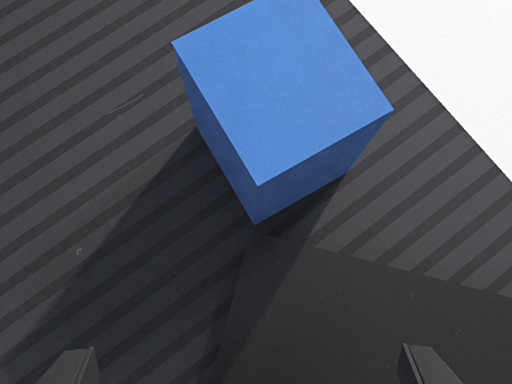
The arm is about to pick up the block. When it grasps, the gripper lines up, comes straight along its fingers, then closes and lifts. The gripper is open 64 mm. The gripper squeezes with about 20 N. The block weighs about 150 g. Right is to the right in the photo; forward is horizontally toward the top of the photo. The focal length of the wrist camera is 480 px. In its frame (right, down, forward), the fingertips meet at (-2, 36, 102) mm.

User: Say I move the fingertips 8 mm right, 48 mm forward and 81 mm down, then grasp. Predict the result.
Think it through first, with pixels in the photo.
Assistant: Open fingertips: (187, 211) and (347, 210)
Their height above the table: 11 mm
Way in: clear.
The fingers overlap it by 11 mm from their tips.
They meet a corner or a slope.
That's too steep for friction to hold.
Answer: It slips out as the fingers close.

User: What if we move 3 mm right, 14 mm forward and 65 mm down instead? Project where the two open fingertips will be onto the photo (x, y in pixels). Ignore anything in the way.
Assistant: (165, 297) and (347, 296)
